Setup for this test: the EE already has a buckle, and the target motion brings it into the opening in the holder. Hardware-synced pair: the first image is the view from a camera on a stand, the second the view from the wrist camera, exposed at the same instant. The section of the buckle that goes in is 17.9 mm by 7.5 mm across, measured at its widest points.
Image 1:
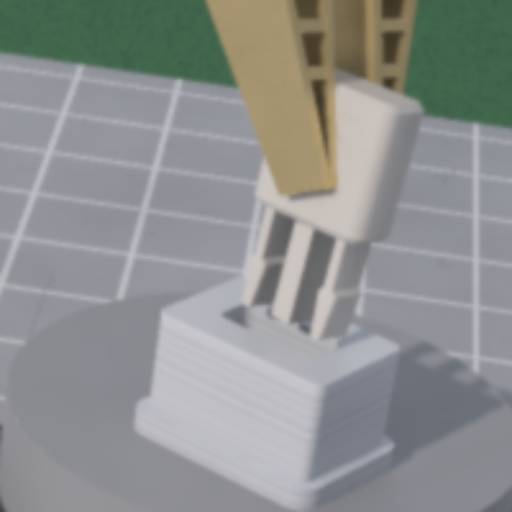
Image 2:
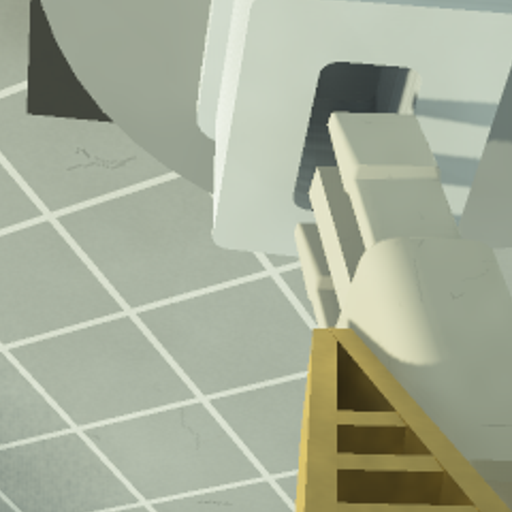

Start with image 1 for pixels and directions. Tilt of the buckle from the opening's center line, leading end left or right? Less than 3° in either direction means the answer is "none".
Left
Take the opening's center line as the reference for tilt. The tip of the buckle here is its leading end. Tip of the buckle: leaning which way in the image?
Left
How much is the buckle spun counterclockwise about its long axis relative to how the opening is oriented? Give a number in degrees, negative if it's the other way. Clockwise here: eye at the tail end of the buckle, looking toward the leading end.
-3
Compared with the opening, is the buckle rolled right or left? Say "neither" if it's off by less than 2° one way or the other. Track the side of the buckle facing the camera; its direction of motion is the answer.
Left
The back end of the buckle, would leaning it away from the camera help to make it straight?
No
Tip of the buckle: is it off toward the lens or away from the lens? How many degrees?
Toward the lens, 8°
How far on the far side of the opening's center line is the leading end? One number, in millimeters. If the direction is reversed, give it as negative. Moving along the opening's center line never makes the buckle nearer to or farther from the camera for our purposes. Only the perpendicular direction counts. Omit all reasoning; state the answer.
-1.0
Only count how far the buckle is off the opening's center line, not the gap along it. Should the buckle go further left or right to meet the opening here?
left
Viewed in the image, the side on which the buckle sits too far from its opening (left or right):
Right
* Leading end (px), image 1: (293, 319)
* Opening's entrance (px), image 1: (280, 329)
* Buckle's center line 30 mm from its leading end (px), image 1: (342, 135)
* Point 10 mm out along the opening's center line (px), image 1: (290, 271)
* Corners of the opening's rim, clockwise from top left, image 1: (217, 314), (250, 300), (344, 343), (312, 358)
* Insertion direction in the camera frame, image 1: [-0.11, 0.82, 0.56]
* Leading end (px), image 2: (352, 177)
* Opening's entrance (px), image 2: (354, 142)
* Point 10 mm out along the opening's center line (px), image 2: (359, 222)
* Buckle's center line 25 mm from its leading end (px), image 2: (423, 405)
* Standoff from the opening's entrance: 2.5 mm
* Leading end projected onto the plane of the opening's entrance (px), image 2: (351, 158)
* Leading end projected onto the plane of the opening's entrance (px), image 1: (291, 333)
